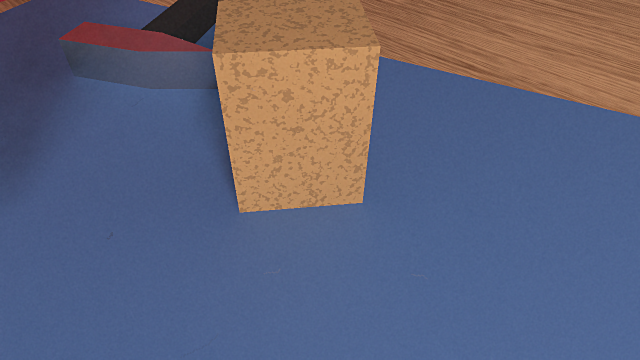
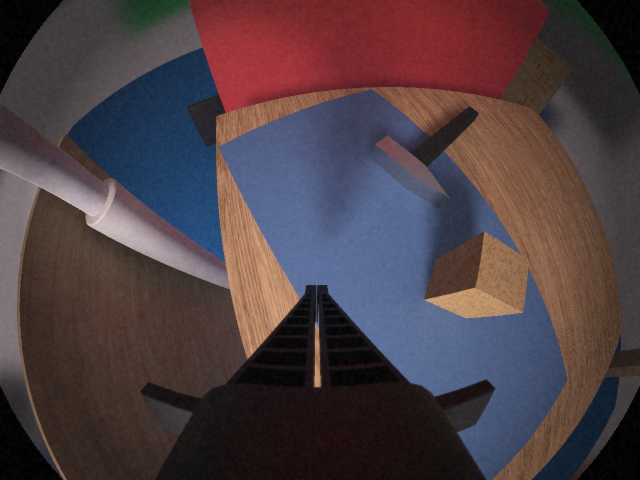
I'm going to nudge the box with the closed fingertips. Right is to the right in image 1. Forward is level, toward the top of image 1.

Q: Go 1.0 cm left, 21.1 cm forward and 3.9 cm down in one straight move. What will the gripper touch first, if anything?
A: The hammer
